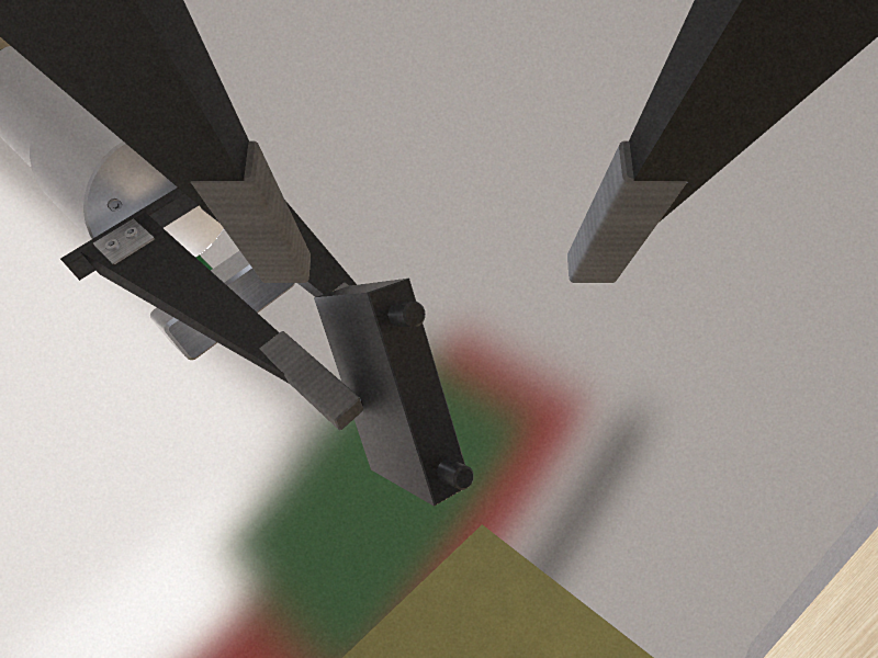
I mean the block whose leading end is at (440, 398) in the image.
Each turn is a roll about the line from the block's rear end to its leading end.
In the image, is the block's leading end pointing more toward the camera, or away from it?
toward

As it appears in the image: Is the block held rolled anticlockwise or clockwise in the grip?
clockwise

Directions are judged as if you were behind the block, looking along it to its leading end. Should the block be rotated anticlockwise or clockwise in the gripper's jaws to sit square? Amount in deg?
19° clockwise

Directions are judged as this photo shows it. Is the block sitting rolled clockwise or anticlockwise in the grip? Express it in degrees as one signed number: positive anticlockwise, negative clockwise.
-19

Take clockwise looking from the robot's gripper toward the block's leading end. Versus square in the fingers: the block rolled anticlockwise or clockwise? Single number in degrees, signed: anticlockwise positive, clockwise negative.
19
